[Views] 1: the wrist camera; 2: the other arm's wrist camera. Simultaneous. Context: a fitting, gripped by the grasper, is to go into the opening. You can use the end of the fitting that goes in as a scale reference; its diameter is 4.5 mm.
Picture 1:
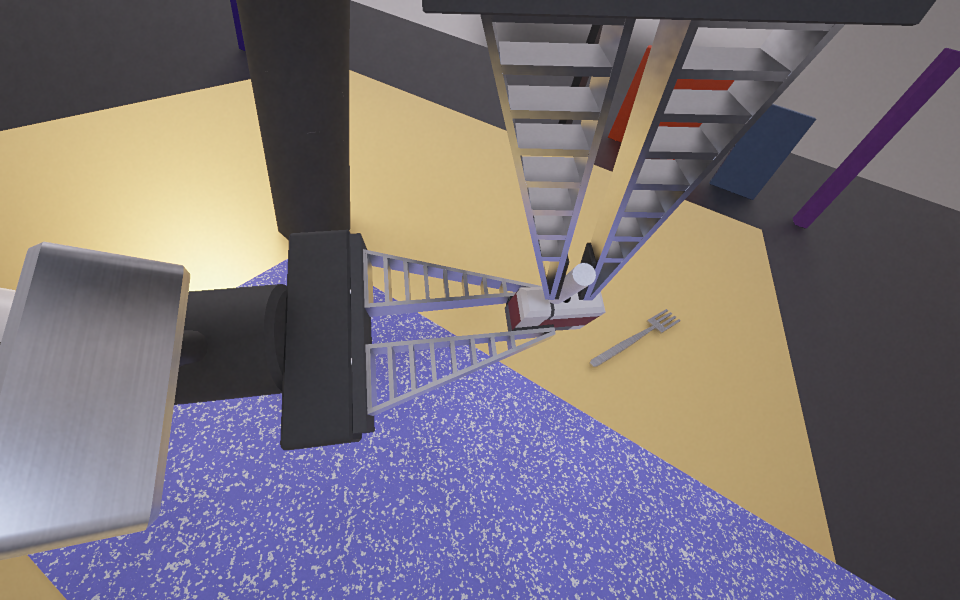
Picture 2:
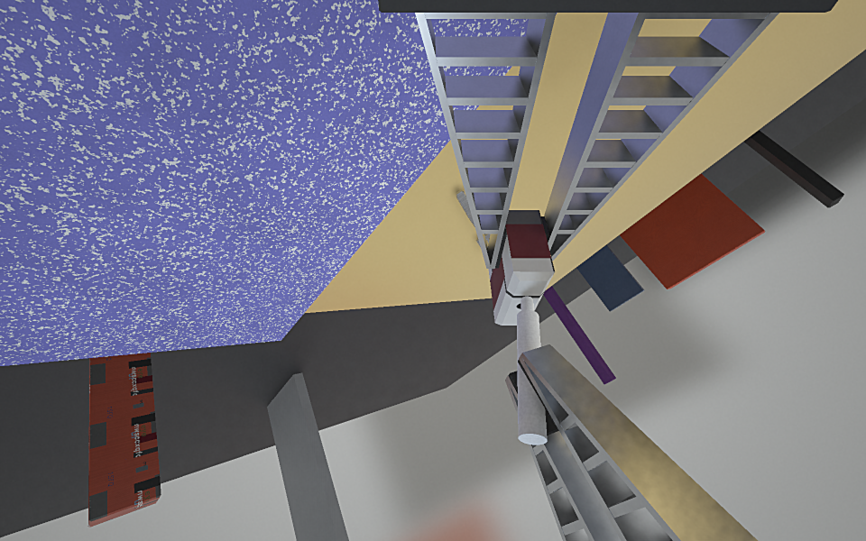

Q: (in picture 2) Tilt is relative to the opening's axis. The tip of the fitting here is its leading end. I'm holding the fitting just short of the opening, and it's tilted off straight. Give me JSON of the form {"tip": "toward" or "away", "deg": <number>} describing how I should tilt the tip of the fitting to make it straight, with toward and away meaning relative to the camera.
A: {"tip": "toward", "deg": 12.3}
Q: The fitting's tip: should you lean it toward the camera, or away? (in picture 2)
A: toward
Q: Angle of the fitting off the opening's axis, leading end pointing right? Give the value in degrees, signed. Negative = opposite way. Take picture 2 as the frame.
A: 6.2
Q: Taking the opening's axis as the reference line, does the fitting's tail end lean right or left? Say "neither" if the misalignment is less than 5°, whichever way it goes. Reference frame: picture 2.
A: left
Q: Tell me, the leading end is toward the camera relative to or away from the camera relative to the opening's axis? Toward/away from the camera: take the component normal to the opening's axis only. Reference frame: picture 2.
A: toward
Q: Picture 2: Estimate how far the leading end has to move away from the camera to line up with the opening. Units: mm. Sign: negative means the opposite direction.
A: 7.0
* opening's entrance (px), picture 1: [565, 297]
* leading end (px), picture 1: [552, 298]
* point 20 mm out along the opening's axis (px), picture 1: [583, 281]
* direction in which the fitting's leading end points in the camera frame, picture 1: [-0.01, 0.17, 0.99]
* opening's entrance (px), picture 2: [523, 305]
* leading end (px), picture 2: [527, 299]
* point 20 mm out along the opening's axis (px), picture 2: [531, 353]
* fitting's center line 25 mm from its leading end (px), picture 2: [529, 357]
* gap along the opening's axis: 1.4 mm
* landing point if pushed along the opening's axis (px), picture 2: [526, 296]
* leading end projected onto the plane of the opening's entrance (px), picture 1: [551, 299]
